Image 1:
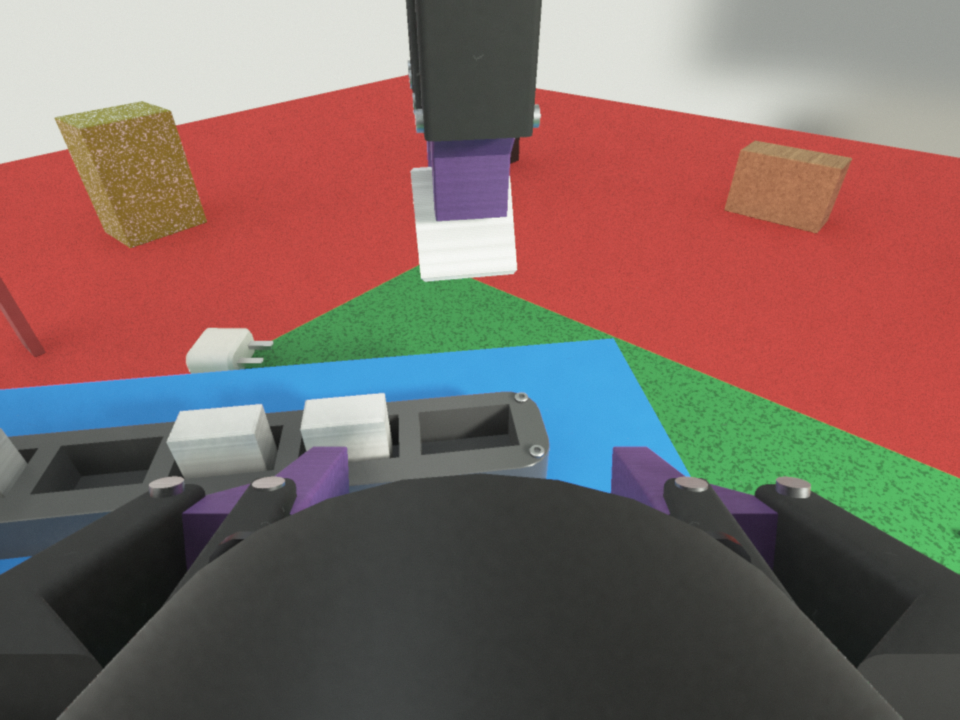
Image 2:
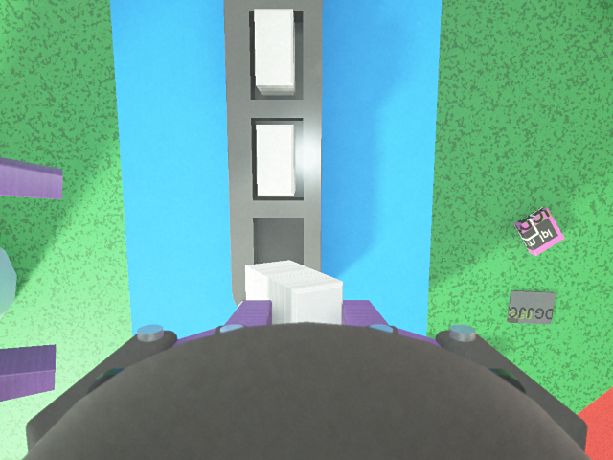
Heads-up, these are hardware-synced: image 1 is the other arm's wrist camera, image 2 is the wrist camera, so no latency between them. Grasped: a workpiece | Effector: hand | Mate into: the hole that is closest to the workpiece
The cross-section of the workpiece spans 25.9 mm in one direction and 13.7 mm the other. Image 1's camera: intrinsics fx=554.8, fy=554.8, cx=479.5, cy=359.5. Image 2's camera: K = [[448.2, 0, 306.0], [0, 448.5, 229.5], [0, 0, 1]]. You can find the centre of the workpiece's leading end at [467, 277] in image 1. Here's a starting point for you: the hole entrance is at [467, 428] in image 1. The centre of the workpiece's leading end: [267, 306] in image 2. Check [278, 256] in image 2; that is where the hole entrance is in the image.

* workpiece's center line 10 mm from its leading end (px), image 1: [464, 241]
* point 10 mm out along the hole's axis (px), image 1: [466, 406]
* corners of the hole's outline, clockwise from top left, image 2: [252, 217], [303, 217], [303, 294], [254, 294]
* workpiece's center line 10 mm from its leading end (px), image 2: [282, 316]
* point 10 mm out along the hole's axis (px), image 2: [277, 262]
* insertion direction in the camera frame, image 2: [0.00, -0.16, 0.99]
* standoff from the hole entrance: 58.4 mm
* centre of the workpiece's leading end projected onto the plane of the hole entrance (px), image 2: [279, 259]
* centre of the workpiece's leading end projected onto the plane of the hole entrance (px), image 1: [471, 427]

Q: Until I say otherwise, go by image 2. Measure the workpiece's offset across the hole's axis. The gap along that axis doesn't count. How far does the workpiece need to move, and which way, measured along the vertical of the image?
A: 1.4 mm toward the top

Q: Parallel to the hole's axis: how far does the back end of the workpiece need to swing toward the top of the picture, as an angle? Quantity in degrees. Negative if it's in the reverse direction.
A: -1

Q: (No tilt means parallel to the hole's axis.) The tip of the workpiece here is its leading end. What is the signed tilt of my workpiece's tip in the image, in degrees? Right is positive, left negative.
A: -29°

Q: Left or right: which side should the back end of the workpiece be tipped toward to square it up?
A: Left

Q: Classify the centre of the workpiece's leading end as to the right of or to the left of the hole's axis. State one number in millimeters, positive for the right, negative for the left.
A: 0.4

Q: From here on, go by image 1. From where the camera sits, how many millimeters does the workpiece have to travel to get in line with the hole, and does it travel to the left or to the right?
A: 1.3 mm, to the left
